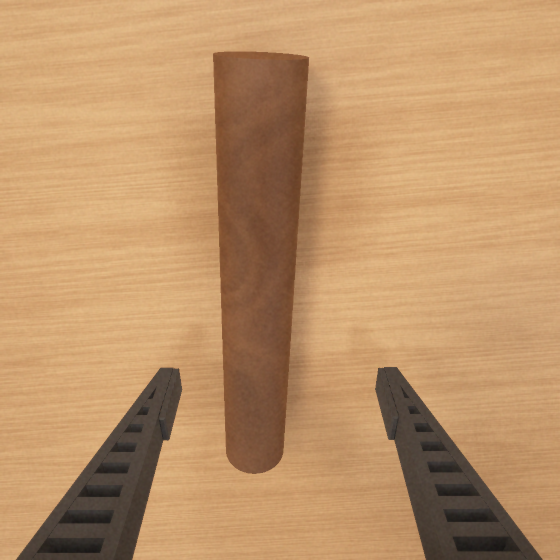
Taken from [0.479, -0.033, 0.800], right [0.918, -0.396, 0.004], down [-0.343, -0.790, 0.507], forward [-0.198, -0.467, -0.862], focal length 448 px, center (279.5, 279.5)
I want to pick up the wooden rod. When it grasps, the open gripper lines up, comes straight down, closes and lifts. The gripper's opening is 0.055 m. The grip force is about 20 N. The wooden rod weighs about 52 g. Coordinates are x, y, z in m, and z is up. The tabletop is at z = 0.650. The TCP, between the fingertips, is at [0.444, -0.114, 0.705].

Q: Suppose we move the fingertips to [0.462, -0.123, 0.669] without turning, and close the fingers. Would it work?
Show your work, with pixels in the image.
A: Open fingertips: [257, 308] and [412, 308]
Their height above the table: 0.019 m
Way in: a finger hits the wooden rod at [255, 316].
Answer: No
